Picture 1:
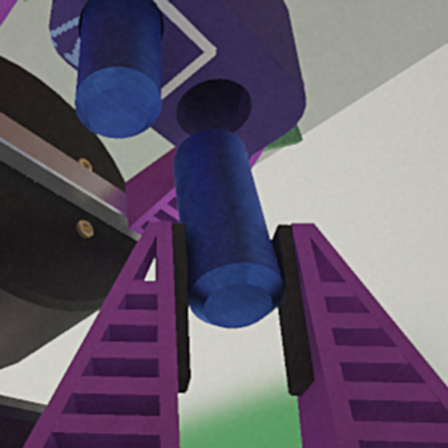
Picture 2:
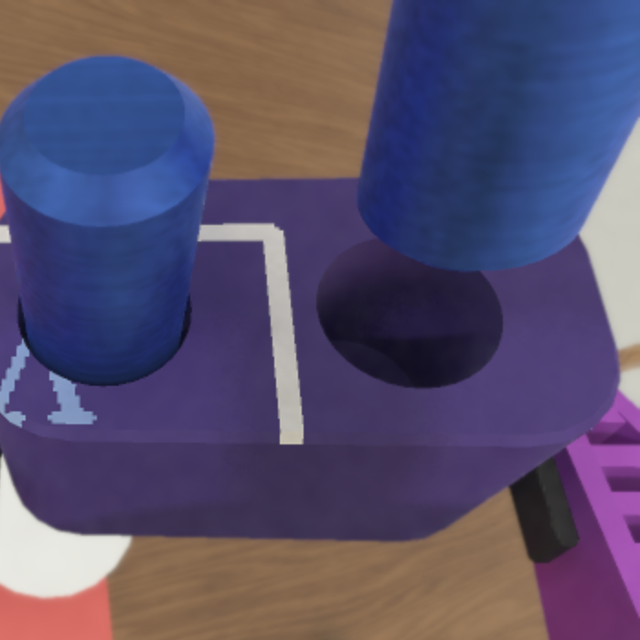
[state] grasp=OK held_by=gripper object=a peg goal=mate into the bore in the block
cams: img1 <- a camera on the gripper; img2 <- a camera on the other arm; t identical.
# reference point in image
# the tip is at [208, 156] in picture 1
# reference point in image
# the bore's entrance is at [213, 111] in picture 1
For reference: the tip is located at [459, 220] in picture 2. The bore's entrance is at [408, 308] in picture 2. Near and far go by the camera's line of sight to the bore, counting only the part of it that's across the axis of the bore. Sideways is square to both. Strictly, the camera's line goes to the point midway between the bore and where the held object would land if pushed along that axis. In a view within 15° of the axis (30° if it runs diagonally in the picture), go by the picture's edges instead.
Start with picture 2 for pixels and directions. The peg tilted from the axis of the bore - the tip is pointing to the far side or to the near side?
near side
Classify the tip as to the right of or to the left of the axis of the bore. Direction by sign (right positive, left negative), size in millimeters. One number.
0
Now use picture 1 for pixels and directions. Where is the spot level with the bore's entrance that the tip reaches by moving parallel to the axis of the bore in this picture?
[205, 110]
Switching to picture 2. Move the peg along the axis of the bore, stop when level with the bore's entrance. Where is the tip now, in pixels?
[394, 320]
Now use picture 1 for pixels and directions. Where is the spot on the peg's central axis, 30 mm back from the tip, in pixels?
[229, 266]
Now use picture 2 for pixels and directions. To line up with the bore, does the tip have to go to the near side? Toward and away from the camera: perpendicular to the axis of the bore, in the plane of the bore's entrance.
no
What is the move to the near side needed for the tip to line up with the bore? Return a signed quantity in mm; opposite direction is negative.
-2
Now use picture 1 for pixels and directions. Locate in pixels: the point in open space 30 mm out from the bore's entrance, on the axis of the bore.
[223, 231]
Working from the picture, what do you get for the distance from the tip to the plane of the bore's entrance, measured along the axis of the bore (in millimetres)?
12 mm
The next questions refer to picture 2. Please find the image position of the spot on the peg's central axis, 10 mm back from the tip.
[506, 80]
